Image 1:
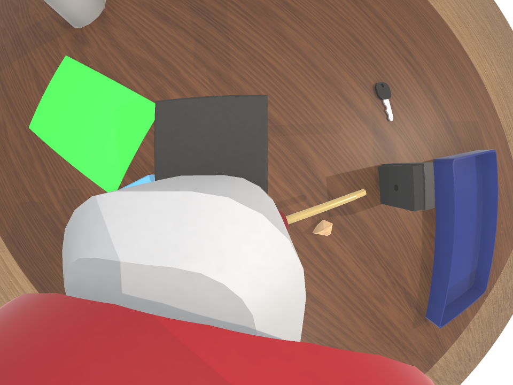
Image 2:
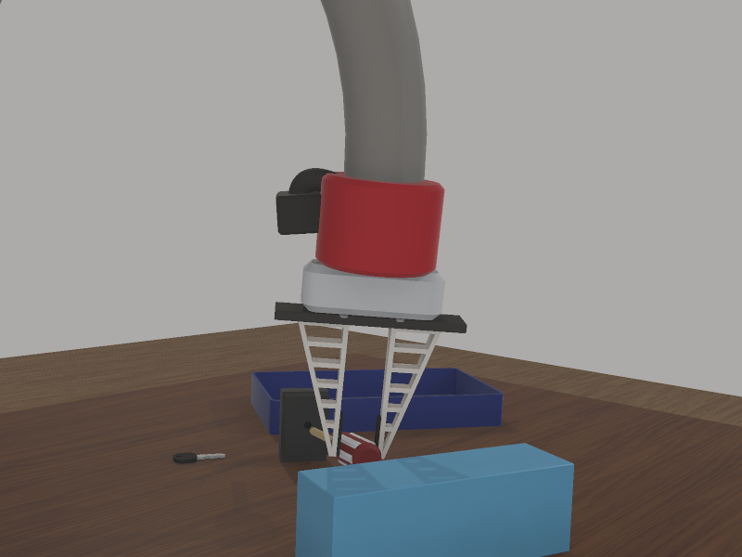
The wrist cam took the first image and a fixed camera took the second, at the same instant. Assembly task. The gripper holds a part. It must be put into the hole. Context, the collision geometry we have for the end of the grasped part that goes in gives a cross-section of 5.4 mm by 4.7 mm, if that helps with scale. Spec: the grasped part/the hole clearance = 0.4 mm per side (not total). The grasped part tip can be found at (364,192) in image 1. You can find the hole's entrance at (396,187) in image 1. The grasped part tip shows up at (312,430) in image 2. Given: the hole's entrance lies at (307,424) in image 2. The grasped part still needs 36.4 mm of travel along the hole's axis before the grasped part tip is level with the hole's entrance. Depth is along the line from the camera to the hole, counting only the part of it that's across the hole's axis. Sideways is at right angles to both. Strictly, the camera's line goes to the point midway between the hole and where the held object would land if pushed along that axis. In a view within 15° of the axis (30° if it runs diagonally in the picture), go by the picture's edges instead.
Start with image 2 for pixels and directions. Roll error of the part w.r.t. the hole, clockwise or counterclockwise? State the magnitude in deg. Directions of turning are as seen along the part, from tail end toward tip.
Hard to tell from this view: probably between 20° clockwise and 15° counterclockwise. I'd look again from closer, or from another side.
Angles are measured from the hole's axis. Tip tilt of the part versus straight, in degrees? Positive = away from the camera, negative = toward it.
+2°
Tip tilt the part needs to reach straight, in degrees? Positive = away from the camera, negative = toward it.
-2°
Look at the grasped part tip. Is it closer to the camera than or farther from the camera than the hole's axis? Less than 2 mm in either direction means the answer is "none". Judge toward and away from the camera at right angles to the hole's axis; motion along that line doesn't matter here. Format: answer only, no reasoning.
closer
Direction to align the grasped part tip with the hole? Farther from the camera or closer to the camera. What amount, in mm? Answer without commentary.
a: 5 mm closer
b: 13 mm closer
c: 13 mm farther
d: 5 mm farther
d
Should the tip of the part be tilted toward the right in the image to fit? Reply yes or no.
yes
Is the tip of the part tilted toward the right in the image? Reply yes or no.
no
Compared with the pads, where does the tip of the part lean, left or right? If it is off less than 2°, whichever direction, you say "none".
left
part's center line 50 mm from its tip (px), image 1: (306,213)
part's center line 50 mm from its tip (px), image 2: (334,441)
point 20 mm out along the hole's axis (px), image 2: (311,431)
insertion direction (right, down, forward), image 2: [-0.22, -0.10, 0.97]
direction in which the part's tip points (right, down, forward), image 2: [-0.36, 0.02, 0.93]
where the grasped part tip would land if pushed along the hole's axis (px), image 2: (305,418)
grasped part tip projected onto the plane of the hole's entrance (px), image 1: (399,185)
